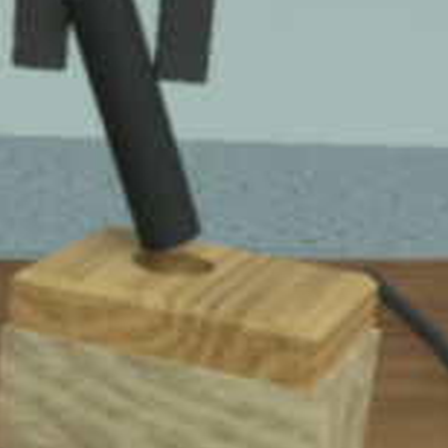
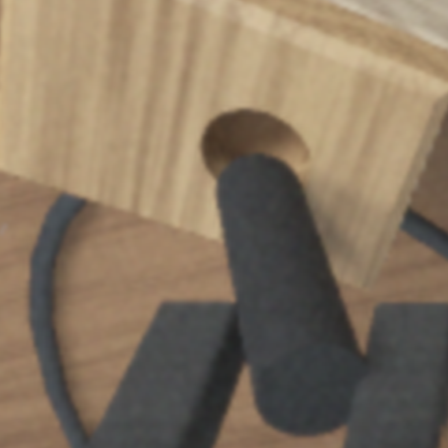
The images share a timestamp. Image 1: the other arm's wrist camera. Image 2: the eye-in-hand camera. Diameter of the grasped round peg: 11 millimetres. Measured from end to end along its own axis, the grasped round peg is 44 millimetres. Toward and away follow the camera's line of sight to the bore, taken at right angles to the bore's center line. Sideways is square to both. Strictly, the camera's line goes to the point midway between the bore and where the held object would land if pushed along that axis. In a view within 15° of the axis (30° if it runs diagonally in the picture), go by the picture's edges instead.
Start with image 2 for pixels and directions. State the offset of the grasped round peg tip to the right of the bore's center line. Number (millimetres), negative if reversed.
2.0

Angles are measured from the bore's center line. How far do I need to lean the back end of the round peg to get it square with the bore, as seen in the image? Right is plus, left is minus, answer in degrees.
-15°

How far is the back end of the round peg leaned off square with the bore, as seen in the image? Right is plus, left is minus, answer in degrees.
15°

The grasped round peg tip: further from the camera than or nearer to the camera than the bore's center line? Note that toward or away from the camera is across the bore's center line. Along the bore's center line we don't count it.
Further

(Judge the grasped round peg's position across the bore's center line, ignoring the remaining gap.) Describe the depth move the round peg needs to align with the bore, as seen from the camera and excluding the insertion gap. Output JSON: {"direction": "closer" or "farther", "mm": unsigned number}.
{"direction": "closer", "mm": 2.3}

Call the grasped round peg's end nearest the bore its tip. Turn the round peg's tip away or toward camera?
toward

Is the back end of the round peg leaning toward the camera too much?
Yes
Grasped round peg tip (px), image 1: [170, 237]
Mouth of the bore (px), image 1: [173, 263]
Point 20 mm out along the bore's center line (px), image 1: [183, 148]
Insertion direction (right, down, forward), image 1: [-0.10, 0.91, 0.40]
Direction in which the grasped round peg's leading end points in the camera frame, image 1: [0.25, 0.82, 0.51]
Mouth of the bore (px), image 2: [256, 157]
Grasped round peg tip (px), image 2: [259, 192]
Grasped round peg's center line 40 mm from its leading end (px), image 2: [306, 365]
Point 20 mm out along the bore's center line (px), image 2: [216, 249]
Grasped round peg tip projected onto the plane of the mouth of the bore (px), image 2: [265, 176]
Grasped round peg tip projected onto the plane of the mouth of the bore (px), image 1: [169, 258]

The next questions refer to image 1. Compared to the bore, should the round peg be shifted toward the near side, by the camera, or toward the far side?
Toward the near side, 2.9 mm.

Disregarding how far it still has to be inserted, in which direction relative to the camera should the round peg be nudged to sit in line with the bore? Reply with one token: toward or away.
toward
